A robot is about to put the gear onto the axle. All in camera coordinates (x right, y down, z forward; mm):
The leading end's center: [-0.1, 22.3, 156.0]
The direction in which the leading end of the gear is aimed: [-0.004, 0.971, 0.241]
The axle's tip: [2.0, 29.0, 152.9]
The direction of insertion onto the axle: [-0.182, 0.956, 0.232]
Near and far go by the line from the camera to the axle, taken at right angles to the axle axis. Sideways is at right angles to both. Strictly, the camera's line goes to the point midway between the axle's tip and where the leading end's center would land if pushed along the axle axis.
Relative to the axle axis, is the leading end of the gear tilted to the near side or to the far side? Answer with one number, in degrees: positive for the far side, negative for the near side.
+1

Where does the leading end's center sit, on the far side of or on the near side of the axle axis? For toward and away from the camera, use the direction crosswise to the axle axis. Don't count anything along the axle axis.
far side

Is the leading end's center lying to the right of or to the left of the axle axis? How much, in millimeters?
3.5 mm left

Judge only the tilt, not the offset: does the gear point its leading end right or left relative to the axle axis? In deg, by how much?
10° right
